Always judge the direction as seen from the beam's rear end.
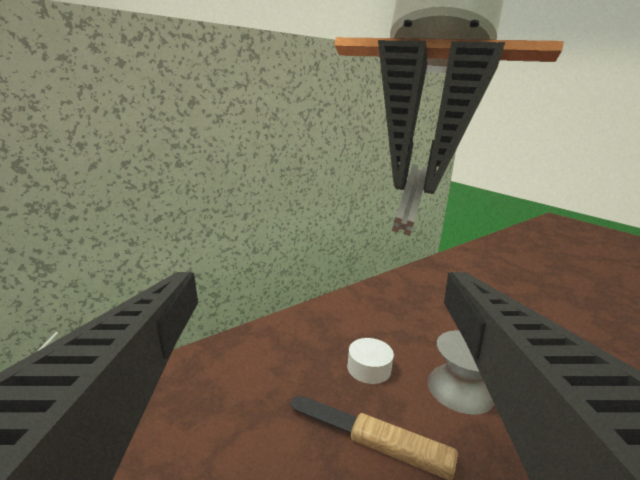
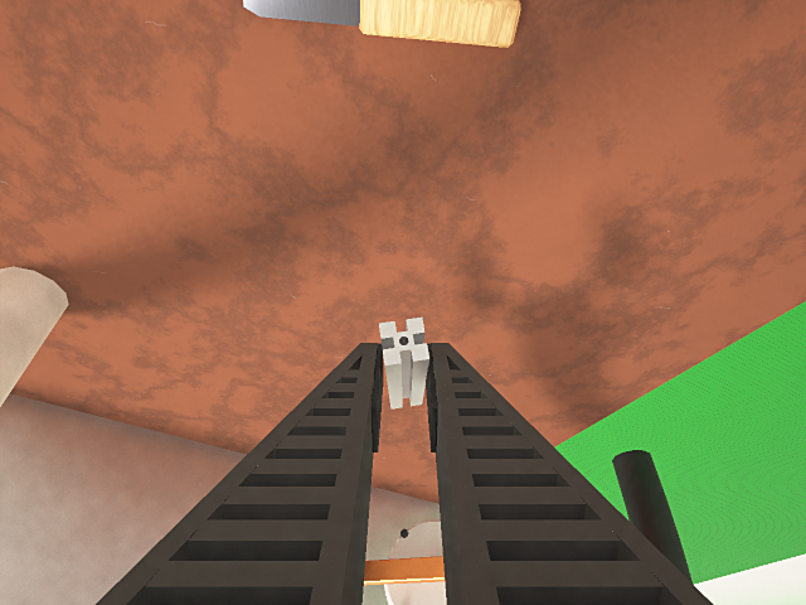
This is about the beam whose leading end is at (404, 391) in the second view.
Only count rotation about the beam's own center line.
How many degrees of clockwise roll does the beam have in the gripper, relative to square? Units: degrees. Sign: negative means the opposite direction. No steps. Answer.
-9

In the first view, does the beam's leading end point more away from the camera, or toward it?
toward
